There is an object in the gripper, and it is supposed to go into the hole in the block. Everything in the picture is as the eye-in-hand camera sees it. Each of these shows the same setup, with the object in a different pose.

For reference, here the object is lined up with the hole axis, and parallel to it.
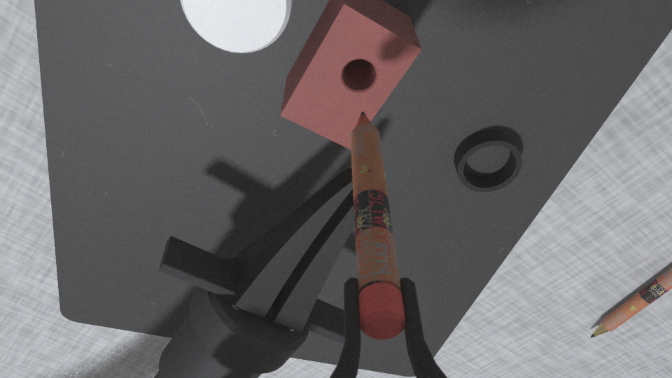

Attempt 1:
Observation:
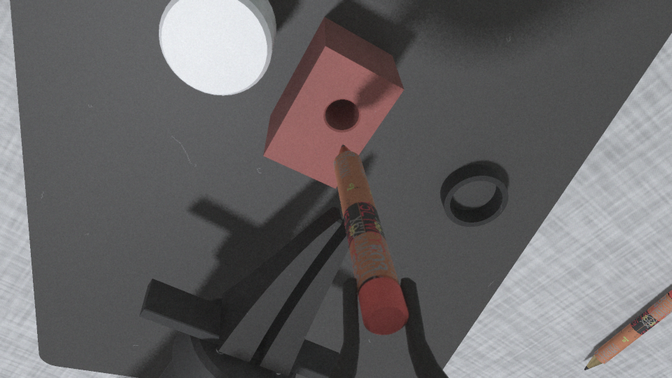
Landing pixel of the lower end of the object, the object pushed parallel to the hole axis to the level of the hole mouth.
(340, 120)

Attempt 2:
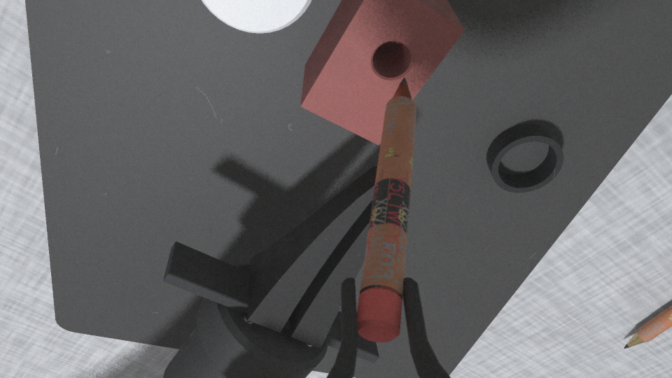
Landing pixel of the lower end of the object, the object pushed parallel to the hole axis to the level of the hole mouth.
(400, 62)

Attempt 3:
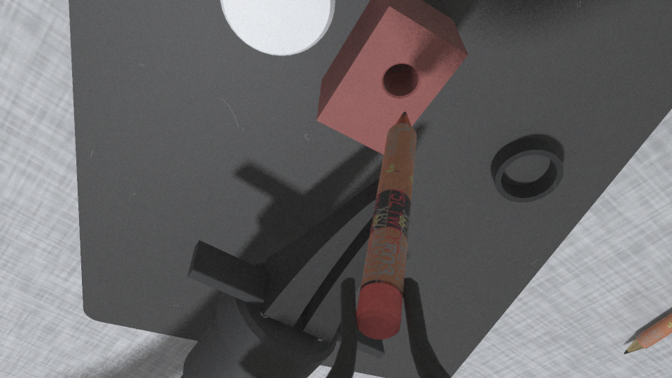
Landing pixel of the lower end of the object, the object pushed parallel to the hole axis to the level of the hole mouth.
(400, 83)

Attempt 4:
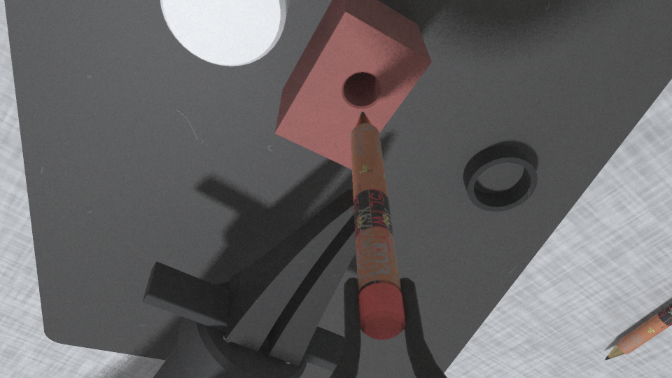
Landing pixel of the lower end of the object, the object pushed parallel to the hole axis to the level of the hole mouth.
(361, 100)

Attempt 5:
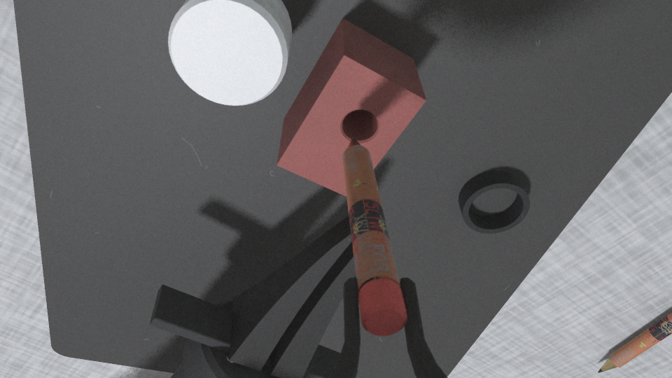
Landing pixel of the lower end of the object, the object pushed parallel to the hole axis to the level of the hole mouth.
(352, 126)

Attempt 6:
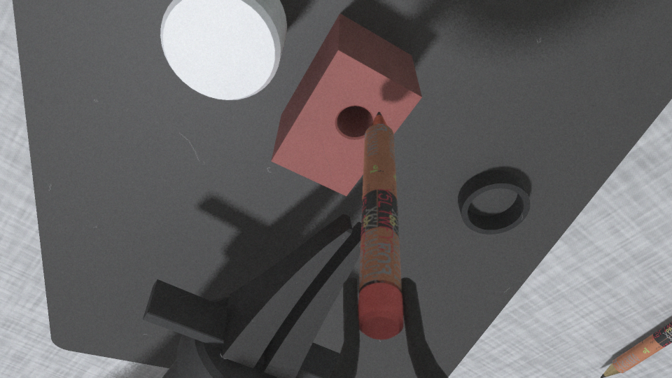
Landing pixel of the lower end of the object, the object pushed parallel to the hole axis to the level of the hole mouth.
(378, 103)

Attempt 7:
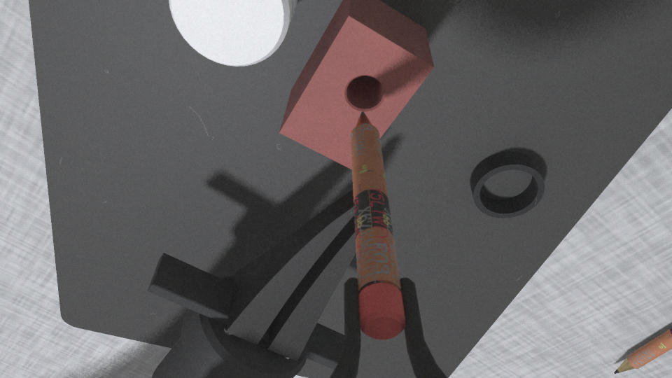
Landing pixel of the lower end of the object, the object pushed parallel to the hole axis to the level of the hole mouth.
(363, 98)
